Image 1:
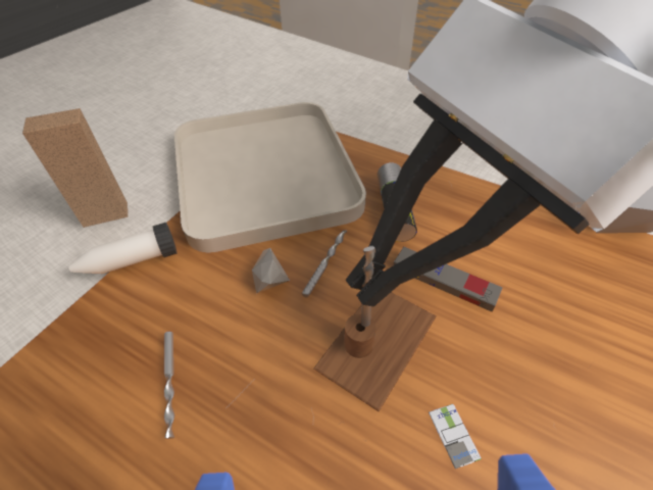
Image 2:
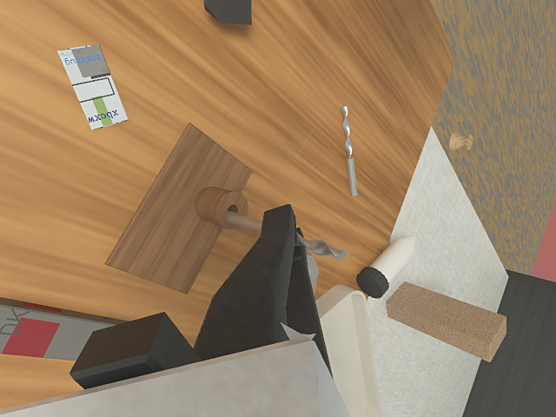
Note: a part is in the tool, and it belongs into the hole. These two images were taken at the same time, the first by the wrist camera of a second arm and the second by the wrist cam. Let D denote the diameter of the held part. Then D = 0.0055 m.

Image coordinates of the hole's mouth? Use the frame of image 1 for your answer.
(360, 327)
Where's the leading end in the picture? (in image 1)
(365, 323)
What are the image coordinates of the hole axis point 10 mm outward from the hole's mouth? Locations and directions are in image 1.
(361, 318)
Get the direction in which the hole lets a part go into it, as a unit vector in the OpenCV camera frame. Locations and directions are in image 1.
[0.01, 0.65, 0.76]
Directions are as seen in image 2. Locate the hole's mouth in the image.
(233, 210)
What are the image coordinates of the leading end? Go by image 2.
(229, 216)
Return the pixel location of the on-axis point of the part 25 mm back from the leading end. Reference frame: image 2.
(263, 228)
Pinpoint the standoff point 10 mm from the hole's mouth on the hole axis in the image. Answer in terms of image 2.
(245, 214)
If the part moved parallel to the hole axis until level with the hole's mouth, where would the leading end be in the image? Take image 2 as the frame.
(227, 215)
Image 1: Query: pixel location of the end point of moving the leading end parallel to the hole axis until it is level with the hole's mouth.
(365, 324)
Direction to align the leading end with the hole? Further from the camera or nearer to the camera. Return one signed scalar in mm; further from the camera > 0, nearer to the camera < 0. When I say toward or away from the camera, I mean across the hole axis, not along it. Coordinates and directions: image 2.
2.0
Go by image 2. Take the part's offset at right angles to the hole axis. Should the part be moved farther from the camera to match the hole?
Yes
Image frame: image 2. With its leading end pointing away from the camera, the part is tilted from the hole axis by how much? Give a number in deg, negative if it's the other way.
-2
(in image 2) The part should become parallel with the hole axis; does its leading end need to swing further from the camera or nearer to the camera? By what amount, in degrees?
2 deg further
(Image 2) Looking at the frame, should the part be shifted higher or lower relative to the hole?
Higher
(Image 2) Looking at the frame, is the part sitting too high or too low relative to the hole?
Too low
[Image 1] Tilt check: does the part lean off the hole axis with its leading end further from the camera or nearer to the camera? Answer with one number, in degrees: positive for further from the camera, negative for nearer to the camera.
-1
